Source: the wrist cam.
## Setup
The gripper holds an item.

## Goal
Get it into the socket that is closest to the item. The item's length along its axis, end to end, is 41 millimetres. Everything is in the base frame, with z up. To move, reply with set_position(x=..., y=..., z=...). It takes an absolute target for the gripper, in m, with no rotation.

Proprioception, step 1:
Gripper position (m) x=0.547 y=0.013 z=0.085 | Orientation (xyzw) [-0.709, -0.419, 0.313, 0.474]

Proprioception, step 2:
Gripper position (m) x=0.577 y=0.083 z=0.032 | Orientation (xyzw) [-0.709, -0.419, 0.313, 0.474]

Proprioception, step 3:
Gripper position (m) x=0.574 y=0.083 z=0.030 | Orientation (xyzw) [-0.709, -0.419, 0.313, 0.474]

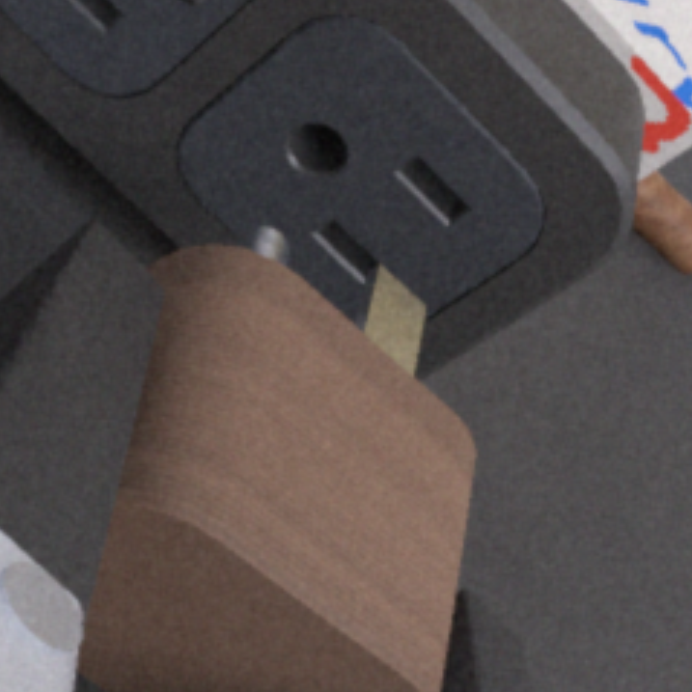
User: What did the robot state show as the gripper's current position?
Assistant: x=0.574 y=0.083 z=0.030
